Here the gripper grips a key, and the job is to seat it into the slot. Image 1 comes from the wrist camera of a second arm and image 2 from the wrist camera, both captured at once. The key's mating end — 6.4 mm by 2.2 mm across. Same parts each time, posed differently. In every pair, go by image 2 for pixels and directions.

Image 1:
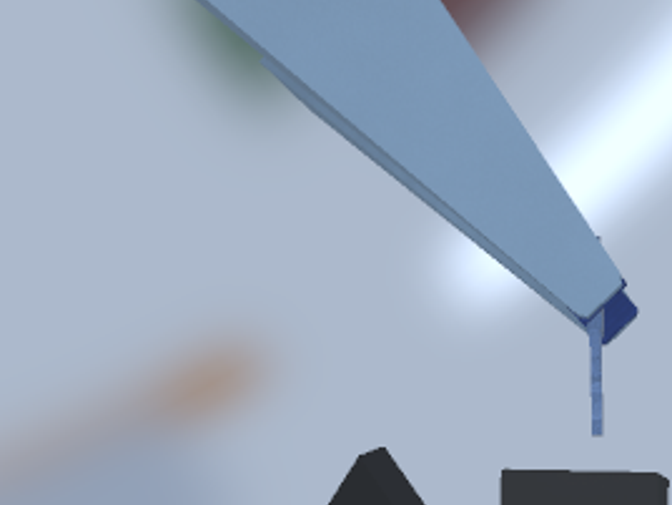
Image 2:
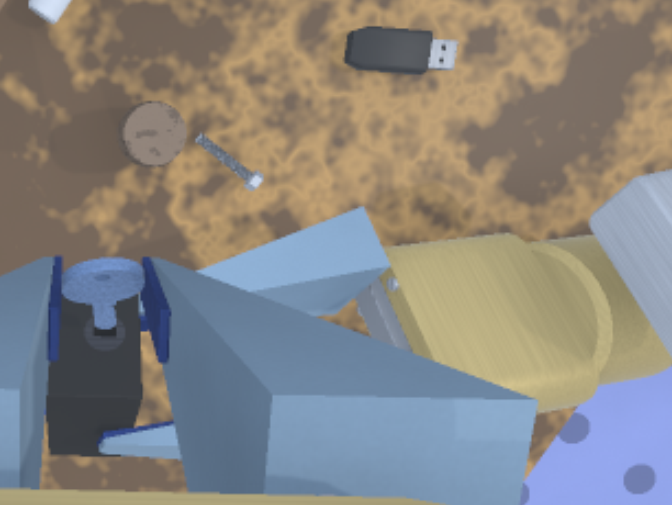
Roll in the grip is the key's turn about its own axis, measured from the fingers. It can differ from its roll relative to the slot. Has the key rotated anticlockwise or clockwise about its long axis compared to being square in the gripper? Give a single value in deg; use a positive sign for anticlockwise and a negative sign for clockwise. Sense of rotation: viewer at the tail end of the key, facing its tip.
+6

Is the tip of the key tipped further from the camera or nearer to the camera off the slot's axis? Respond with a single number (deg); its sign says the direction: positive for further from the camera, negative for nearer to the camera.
+4

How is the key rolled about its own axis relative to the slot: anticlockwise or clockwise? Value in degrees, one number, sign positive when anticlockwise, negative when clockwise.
+6

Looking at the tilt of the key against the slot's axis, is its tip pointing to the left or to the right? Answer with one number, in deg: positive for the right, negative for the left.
+4

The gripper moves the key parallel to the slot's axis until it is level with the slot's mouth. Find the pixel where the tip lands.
[104, 336]

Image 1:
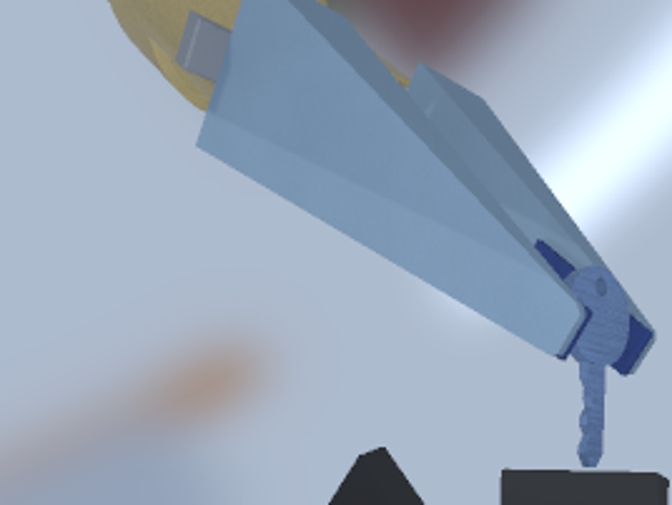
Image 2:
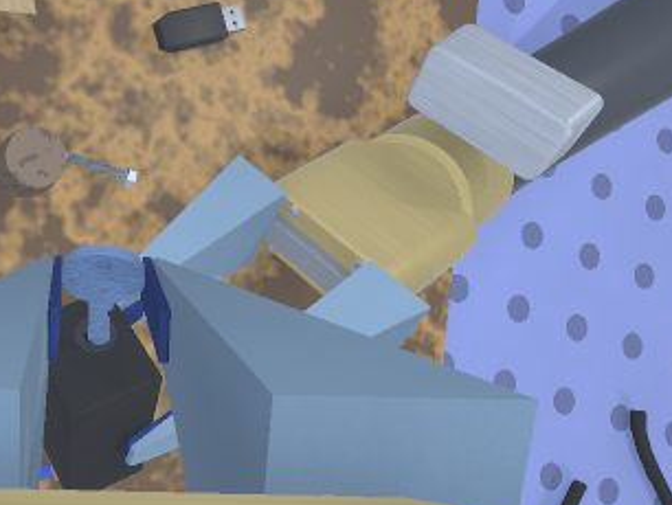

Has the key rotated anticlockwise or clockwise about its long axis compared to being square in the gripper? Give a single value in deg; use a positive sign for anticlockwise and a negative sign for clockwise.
-3

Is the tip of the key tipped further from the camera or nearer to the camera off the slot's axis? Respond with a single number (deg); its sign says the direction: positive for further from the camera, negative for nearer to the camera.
0

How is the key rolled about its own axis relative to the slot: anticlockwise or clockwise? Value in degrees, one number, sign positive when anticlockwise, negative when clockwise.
-30

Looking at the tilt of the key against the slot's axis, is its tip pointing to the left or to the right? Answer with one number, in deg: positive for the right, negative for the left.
0

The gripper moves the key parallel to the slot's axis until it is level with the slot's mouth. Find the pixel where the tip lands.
[98, 343]

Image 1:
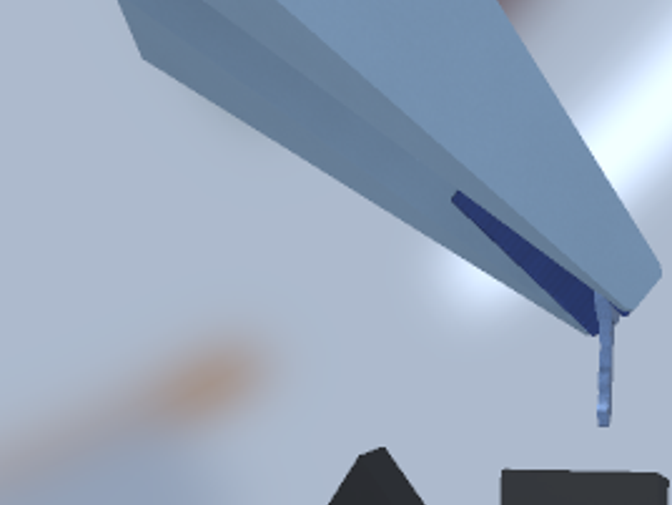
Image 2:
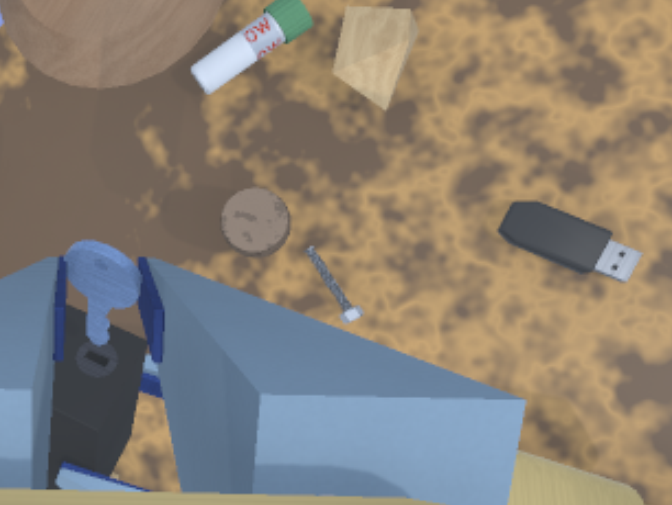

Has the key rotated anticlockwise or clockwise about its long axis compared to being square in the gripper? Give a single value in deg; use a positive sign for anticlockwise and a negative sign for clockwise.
-27

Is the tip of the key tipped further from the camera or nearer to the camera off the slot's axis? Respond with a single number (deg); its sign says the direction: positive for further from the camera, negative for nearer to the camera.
0

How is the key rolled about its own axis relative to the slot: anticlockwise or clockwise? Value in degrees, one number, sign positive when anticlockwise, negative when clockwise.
0

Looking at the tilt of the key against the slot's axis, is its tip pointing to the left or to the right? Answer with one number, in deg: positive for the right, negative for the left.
0

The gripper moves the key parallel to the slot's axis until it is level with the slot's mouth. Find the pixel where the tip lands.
[96, 359]

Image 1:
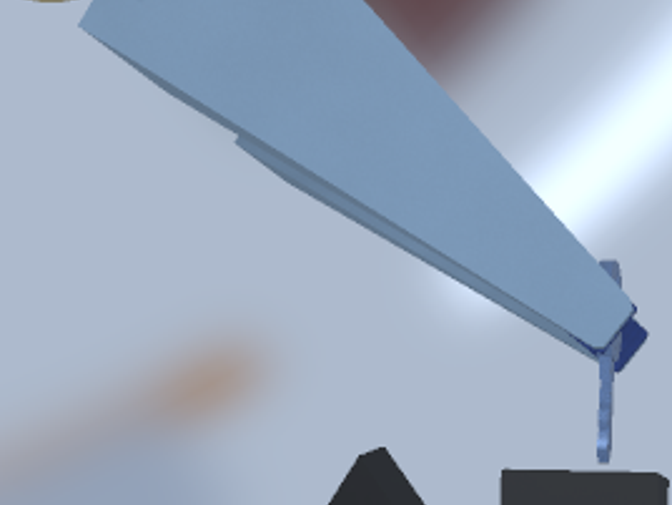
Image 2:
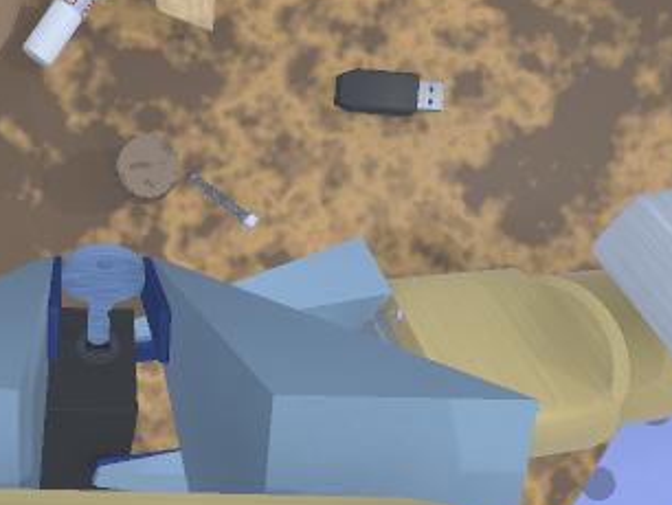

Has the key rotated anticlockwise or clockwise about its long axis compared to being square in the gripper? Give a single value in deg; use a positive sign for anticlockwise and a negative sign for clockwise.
0

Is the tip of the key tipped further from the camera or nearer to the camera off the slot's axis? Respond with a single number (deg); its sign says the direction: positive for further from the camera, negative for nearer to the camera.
0

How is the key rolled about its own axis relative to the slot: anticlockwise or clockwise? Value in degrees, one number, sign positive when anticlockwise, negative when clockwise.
0

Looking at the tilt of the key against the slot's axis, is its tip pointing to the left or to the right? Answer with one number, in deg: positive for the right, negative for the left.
0

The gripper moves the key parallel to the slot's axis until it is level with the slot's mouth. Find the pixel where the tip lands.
[97, 345]

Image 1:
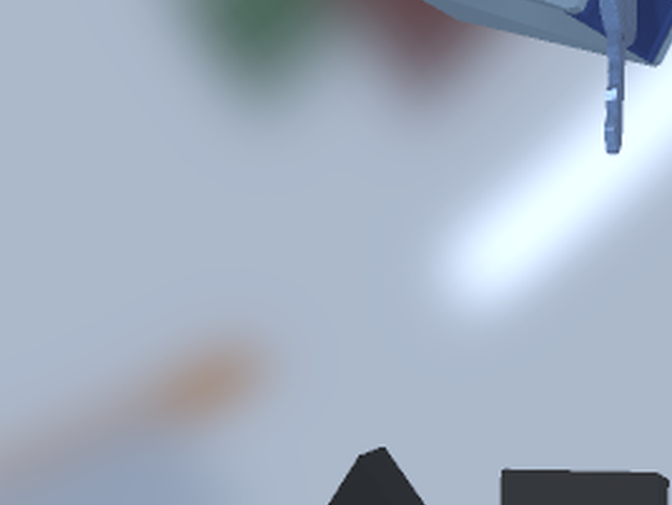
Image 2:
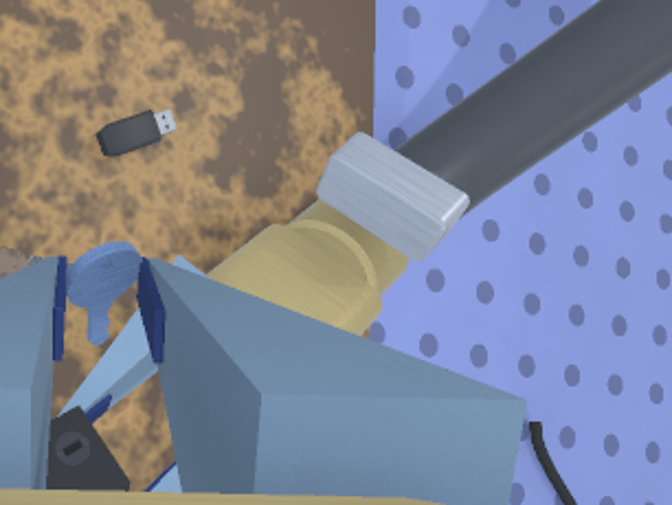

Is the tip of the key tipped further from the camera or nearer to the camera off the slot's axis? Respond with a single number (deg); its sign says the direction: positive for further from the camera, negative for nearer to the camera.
0

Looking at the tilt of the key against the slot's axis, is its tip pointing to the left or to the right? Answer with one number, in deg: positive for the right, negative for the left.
0

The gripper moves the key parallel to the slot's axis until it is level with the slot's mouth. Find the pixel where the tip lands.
[91, 434]

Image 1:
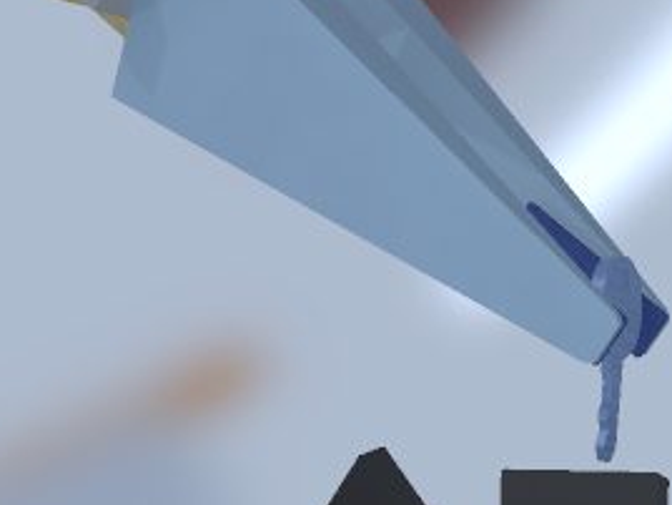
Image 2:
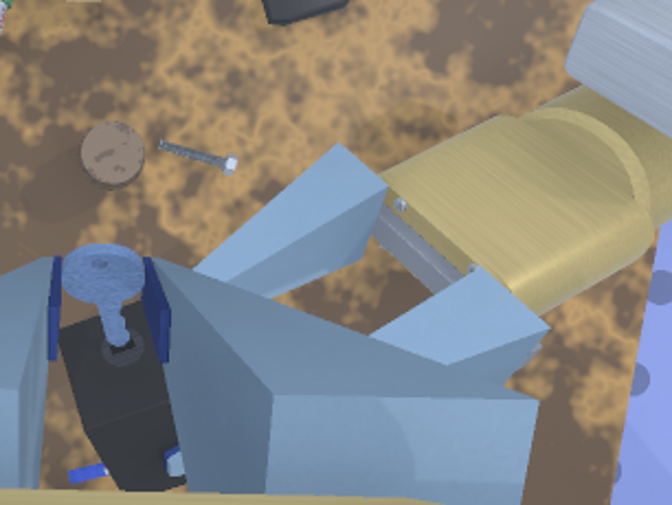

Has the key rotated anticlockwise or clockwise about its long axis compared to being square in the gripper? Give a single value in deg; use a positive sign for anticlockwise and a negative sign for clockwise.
-1

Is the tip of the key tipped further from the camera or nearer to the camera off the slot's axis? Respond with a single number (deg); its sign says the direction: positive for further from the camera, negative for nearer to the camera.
-3

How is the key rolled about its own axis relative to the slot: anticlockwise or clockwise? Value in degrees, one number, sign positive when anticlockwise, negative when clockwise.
-16

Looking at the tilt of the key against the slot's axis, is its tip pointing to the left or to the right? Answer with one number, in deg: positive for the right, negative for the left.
-4

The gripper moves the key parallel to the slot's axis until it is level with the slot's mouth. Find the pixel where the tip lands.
[121, 347]
